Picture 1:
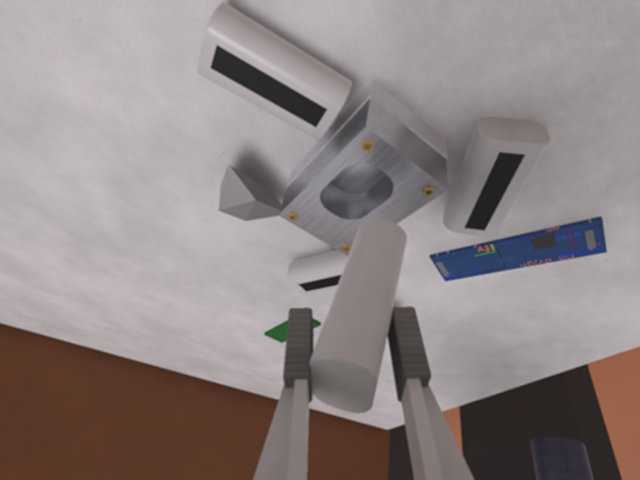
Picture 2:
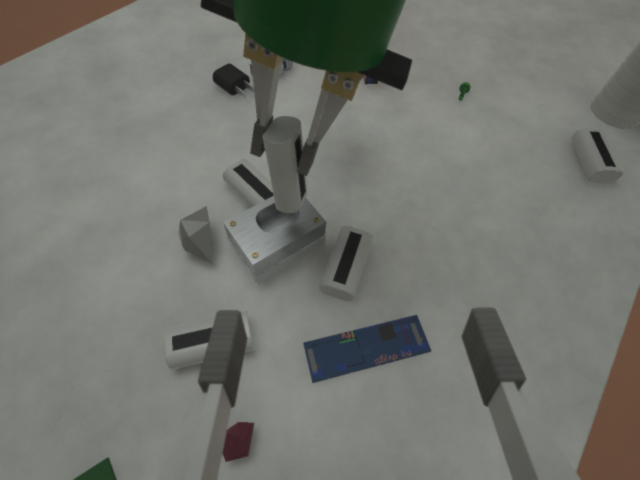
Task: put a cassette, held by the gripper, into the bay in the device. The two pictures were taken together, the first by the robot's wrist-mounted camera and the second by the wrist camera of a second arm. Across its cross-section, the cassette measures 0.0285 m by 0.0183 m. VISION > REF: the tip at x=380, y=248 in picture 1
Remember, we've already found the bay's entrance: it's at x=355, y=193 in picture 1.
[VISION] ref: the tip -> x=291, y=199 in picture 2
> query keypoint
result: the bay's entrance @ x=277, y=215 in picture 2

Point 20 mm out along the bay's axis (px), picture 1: x=350, y=227
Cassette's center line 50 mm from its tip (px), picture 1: x=347, y=364
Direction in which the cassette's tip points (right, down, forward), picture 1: [0.30, -0.65, 0.70]
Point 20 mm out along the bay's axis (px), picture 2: x=276, y=200
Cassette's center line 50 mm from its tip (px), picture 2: x=283, y=139
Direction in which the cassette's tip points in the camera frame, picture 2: [0.04, 0.65, 0.76]
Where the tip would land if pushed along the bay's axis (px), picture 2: x=292, y=221
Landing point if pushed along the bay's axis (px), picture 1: x=384, y=197
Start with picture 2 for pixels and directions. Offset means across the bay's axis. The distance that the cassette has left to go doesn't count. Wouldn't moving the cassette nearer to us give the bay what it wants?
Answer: No
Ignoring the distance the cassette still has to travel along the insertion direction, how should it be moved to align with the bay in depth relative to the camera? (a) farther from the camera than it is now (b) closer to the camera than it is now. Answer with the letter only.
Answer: a
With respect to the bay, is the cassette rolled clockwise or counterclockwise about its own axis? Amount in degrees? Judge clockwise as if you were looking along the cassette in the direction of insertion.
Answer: Counterclockwise, 37°
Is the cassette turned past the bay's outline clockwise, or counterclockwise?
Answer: counterclockwise
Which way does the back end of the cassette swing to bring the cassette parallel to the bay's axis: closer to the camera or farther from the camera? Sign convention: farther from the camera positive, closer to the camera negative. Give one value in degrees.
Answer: -10
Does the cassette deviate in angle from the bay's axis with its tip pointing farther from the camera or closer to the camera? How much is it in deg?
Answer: Closer, 10°
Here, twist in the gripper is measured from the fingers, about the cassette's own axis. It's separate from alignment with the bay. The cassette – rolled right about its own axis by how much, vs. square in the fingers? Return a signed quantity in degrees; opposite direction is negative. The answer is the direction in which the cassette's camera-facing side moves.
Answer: -1
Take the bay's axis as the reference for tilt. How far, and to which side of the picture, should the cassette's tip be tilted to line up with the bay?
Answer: 4° to the left
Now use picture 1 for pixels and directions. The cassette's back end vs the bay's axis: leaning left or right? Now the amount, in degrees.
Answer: Left, 8°
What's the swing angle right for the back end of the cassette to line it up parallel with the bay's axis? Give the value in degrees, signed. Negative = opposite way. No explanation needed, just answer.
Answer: 8
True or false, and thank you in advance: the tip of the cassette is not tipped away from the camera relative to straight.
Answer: False
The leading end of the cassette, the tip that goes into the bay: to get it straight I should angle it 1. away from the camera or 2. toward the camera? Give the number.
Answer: 2
